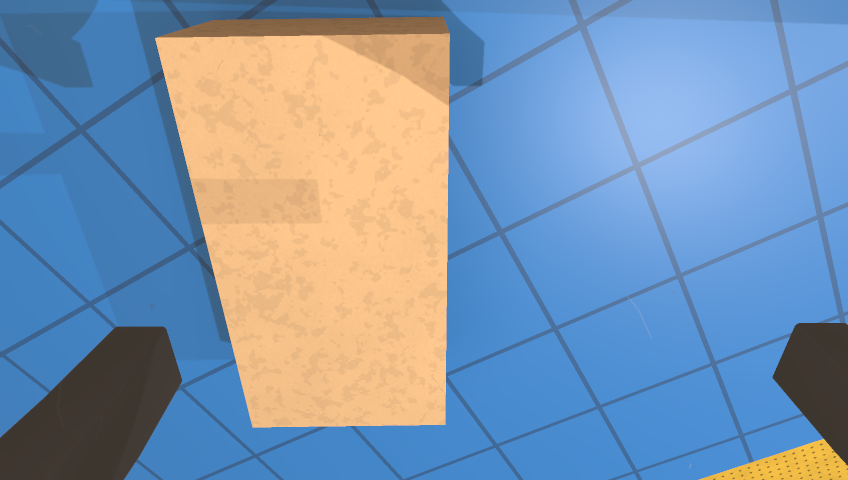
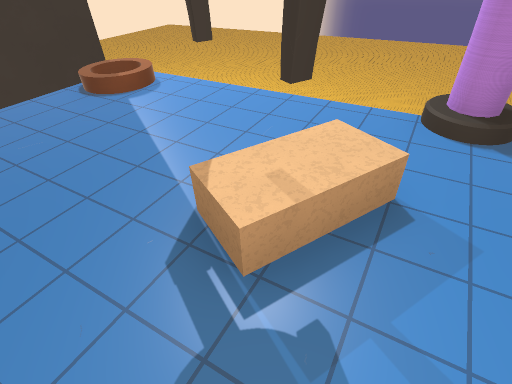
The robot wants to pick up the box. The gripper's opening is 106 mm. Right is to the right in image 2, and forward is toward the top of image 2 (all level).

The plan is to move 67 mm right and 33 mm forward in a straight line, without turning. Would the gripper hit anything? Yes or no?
No
